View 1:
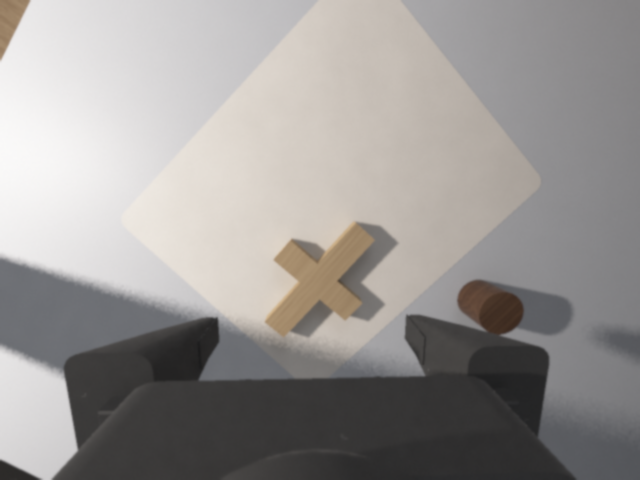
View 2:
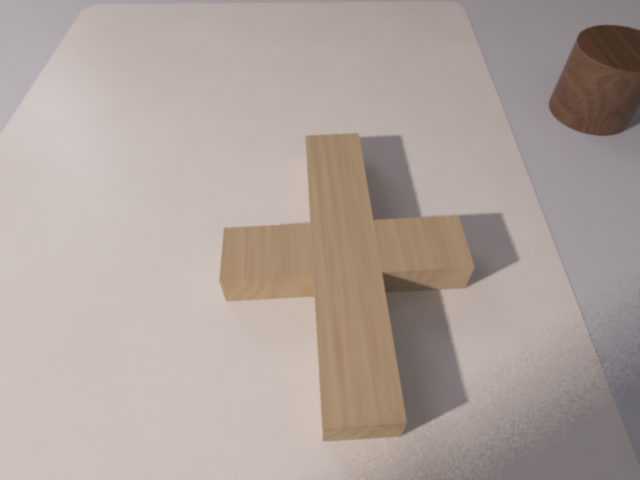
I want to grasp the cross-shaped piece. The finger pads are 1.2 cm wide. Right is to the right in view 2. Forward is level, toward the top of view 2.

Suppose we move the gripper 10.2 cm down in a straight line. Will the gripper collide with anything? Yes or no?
No
